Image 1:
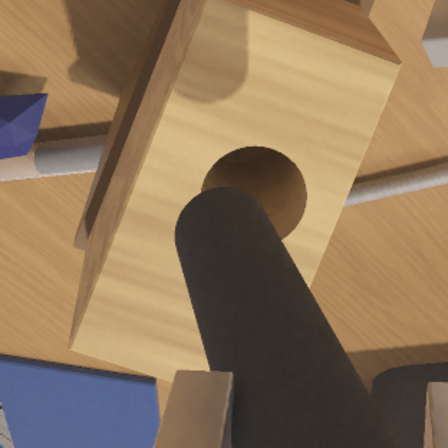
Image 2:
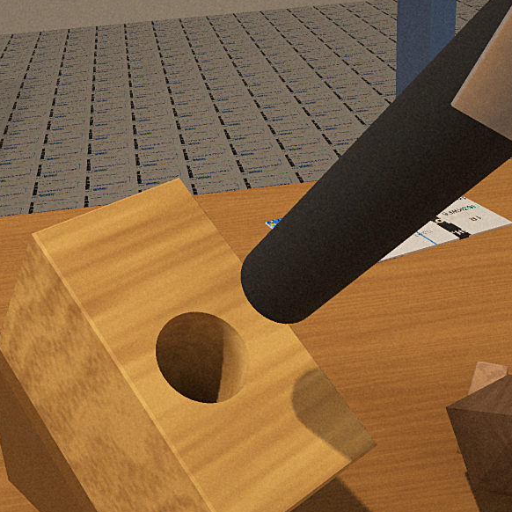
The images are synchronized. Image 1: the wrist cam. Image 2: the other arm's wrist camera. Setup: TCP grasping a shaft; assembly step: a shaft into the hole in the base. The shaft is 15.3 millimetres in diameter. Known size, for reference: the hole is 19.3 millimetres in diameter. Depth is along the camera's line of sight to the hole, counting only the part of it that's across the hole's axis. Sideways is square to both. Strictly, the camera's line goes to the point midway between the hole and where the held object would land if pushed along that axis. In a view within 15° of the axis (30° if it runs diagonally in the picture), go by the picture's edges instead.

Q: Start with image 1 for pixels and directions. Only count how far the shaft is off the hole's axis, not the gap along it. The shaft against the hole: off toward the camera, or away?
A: toward the camera
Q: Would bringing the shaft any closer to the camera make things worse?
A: Yes
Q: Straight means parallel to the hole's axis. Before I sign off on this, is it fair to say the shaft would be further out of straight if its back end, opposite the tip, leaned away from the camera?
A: No
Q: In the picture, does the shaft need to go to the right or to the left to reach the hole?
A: It needs to go to the right.
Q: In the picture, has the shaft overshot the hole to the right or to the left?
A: It has overshot to the left.
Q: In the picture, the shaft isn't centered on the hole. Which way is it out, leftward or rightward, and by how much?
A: Leftward, 6 mm
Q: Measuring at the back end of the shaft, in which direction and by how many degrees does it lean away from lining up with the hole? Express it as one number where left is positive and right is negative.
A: -5.7°
